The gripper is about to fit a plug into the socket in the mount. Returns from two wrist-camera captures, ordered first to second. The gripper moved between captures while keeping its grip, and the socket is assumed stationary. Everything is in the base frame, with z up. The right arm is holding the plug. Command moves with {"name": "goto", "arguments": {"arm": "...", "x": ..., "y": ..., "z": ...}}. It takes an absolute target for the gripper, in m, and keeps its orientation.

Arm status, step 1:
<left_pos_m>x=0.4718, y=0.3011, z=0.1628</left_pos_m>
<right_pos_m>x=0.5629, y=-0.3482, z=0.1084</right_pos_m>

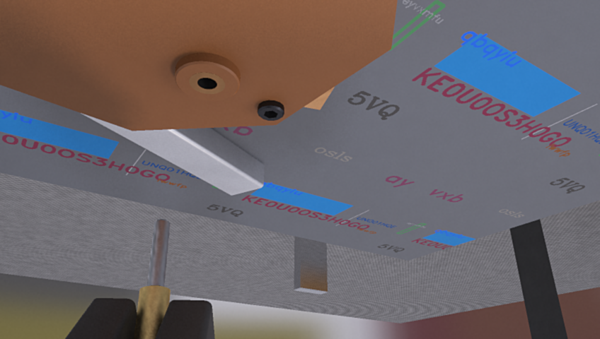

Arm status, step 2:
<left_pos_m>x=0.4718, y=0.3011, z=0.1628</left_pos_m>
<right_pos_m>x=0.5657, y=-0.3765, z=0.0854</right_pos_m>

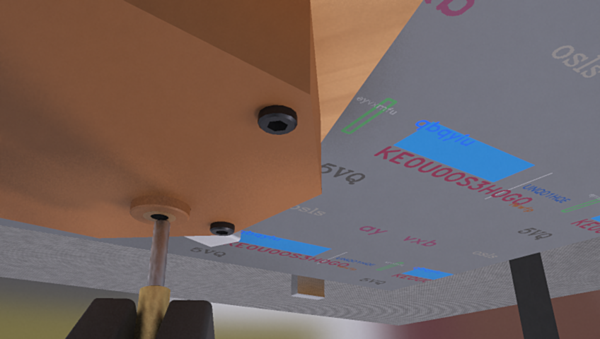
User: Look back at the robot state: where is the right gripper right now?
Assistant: x=0.5657, y=-0.3765, z=0.0854
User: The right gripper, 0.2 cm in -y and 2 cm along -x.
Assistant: {"name": "goto", "arguments": {"arm": "right", "x": 0.5457, "y": -0.3785, "z": 0.0854}}
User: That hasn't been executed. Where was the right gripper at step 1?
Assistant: x=0.5629, y=-0.3482, z=0.1084
